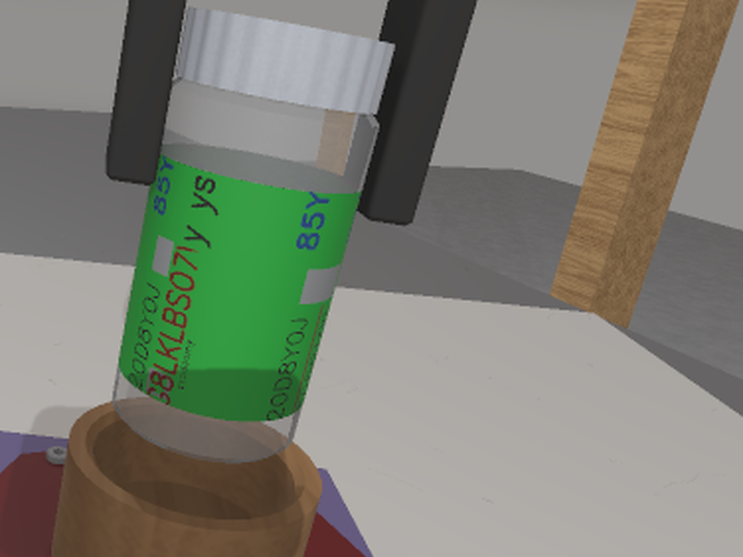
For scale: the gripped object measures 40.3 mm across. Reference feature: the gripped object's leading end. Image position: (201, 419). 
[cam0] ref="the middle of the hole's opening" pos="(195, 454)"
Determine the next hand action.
It's lined up and straight, so guide it straight in.
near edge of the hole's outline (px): (183, 508)
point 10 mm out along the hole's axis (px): (203, 415)
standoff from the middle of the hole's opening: 0.95 cm
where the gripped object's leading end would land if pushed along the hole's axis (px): (192, 457)
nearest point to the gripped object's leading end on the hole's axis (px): (203, 417)
